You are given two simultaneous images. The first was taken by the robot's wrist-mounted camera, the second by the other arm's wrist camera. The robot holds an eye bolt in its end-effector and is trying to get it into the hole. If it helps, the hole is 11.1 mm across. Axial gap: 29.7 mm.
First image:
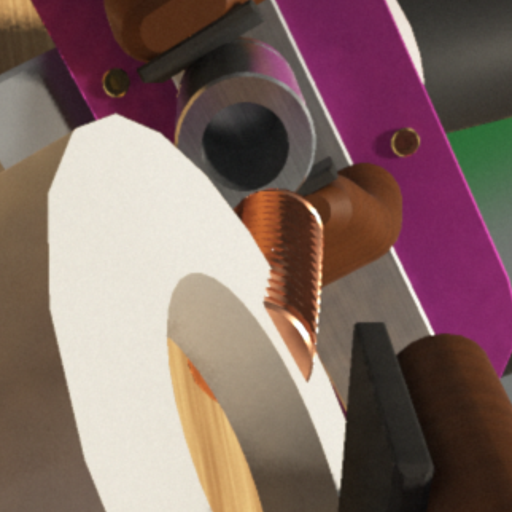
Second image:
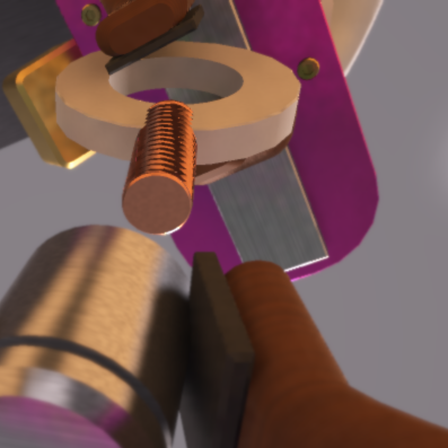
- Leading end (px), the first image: (274, 235)
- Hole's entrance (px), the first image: (245, 148)
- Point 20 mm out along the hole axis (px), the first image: (253, 202)
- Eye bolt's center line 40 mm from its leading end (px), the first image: (228, 469)
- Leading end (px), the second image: (156, 205)
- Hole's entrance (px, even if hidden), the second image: (105, 306)
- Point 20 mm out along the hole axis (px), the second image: (139, 224)
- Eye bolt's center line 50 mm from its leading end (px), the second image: (177, 76)
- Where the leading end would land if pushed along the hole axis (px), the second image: (112, 318)
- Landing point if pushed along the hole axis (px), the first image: (257, 147)
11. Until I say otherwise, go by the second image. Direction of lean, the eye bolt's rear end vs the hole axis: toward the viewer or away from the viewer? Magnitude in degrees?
Toward, 6°
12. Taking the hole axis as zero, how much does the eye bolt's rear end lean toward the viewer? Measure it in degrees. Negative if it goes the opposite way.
6
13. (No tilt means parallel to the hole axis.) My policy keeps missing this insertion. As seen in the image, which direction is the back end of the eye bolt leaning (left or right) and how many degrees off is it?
Left, 6 degrees
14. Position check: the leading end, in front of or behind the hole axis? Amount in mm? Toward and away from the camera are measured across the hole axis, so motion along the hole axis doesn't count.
Behind, 1.1 mm
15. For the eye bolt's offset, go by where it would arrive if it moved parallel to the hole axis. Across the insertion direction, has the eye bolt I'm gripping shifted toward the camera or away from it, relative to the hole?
It has shifted away from the camera.
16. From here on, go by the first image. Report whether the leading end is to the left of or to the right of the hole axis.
Right
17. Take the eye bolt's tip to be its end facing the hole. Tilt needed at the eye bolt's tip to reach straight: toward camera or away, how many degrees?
Toward, 2°
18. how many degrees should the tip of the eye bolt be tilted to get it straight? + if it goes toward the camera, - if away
+2°
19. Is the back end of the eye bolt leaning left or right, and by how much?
Left, 8°
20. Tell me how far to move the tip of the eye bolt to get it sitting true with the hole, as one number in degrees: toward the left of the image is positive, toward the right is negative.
8°
